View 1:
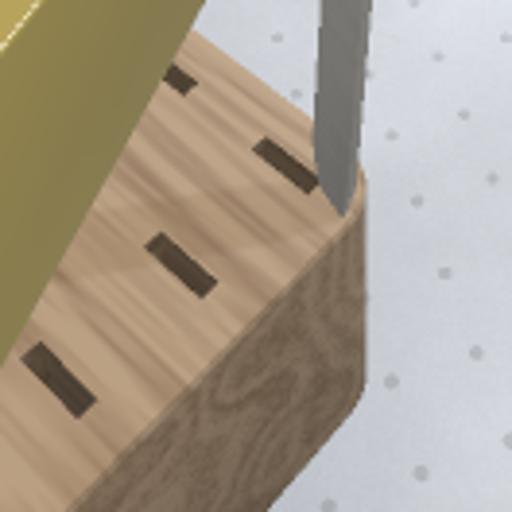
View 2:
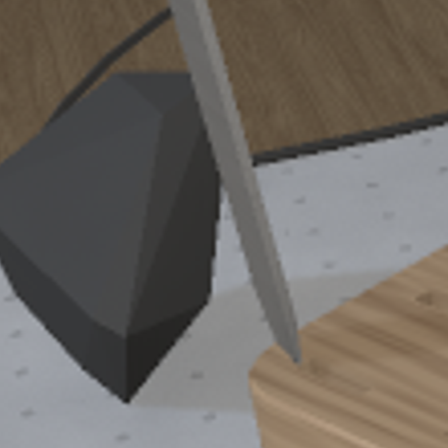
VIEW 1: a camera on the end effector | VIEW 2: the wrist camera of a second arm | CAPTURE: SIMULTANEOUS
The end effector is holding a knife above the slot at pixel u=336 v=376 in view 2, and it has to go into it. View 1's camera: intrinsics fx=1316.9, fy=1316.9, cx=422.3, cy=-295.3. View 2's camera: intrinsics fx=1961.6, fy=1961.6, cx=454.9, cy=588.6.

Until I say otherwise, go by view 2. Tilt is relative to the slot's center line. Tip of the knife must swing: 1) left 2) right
1
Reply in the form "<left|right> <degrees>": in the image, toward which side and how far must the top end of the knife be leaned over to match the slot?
right 4.6
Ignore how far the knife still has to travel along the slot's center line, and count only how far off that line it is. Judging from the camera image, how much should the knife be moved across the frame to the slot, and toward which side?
5.4 mm toward the right
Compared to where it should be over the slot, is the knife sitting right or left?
left
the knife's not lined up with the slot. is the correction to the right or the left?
to the right
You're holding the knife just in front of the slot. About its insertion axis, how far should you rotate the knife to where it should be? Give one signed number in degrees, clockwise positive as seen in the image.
-17.1°
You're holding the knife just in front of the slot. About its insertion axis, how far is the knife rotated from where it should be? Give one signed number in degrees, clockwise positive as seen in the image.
+17.1°
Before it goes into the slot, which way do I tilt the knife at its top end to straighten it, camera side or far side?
Far side
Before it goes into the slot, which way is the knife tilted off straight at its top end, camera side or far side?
Camera side
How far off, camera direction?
7.5 mm too far from the camera.
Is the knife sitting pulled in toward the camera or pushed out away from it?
Pushed out away from the camera, 7.5 mm.
